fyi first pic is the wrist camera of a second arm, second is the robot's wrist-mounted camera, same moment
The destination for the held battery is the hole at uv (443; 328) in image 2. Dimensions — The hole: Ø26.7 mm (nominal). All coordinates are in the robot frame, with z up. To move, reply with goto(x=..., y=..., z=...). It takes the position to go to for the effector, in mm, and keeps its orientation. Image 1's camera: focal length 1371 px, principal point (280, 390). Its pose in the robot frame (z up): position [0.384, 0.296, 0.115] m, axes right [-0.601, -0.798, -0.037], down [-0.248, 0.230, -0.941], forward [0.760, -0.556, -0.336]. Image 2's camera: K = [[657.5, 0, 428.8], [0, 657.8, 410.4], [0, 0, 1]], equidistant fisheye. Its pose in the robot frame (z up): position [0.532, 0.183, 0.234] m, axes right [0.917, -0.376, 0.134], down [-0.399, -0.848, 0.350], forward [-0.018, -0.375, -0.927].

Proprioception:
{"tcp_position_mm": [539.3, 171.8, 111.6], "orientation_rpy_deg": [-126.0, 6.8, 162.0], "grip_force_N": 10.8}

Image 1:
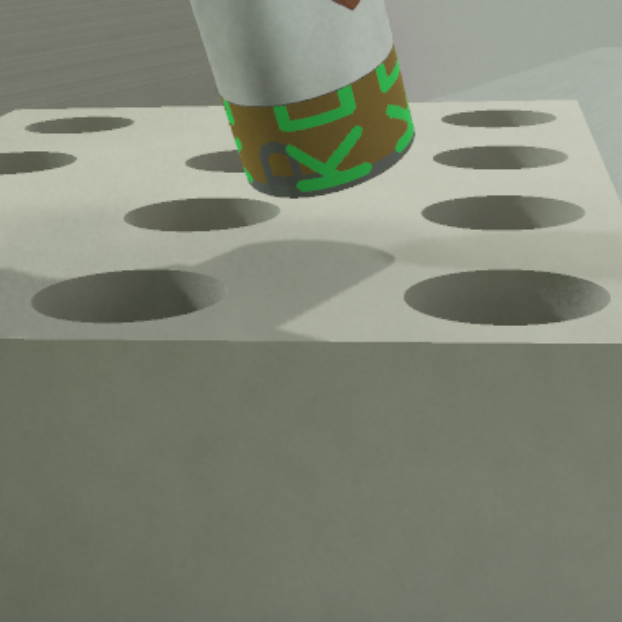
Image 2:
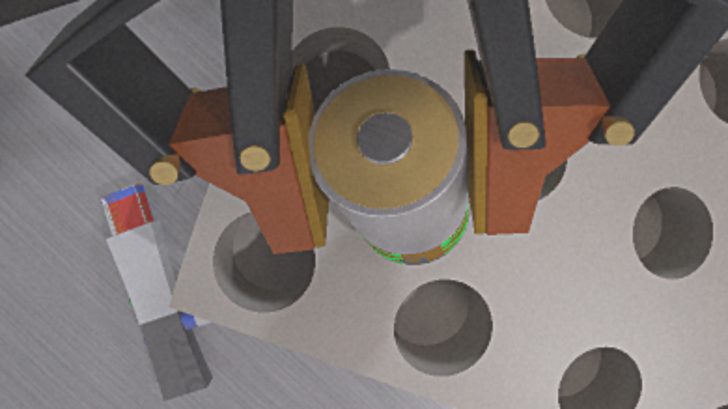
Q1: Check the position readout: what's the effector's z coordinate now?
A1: 111.6 mm
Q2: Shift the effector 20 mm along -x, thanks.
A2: goto(x=519.3, y=171.8, z=111.6)
